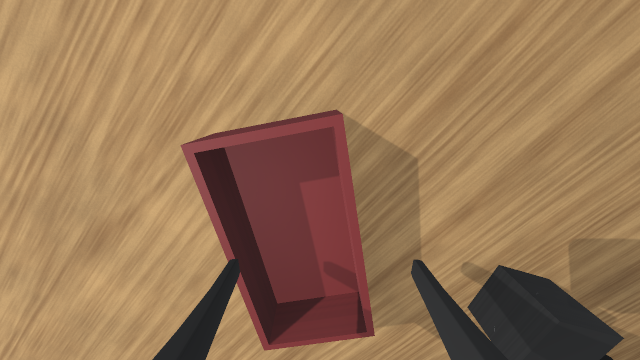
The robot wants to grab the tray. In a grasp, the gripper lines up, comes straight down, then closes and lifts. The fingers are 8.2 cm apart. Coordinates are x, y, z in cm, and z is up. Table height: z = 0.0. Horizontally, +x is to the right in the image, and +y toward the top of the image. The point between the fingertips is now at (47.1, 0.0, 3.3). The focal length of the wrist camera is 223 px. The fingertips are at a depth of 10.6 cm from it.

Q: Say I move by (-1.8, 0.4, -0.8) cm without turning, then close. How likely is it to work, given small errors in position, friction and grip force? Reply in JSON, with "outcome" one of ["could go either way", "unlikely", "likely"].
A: {"outcome": "likely"}

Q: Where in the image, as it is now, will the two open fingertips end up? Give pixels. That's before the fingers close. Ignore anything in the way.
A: (208, 247) and (372, 248)

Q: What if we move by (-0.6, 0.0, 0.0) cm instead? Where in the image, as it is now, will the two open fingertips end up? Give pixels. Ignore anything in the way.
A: (226, 265) and (399, 266)

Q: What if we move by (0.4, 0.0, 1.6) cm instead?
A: (236, 293) and (438, 294)

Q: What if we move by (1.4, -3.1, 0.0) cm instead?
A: (273, 313) and (430, 313)

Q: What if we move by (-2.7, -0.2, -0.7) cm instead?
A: (190, 260) and (353, 260)

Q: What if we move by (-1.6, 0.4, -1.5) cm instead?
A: (217, 239) and (372, 240)
